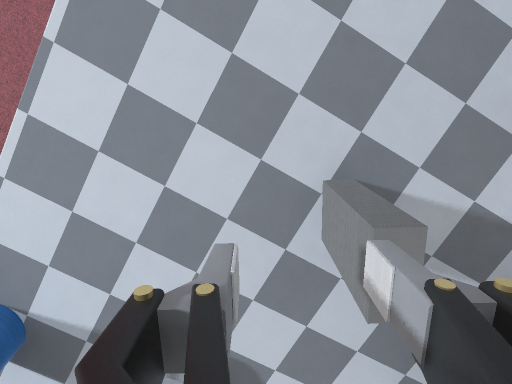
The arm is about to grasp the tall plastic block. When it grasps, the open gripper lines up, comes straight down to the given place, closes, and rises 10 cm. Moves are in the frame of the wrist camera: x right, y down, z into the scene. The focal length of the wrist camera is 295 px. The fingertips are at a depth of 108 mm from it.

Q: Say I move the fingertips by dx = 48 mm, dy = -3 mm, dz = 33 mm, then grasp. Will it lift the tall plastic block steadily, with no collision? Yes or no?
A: Yes

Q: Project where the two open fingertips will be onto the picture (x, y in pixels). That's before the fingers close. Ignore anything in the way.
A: (343, 243) and (440, 241)
